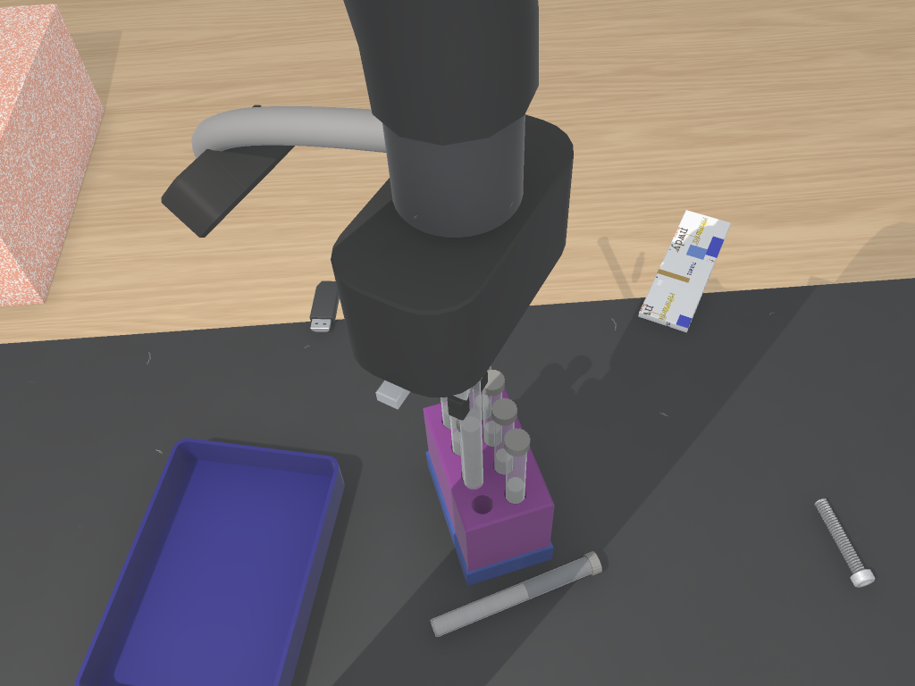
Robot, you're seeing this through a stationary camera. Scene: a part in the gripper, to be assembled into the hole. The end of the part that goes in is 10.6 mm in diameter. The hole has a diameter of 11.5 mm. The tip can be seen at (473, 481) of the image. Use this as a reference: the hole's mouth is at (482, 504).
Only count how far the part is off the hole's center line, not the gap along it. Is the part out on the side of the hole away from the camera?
Yes
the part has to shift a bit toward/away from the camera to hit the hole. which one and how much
toward, 5.7 mm
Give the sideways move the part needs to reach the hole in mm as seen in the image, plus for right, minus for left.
+4.2 mm
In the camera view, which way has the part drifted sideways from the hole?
To the left
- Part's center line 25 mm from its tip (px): (472, 458)
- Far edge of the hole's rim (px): (482, 494)
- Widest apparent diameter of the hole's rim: 21 px
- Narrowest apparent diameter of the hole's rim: 19 px
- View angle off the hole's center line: 26°
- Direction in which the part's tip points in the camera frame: [0.04, 0.61, 0.80]
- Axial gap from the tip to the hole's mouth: 15.7 mm
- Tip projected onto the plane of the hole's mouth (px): (474, 495)
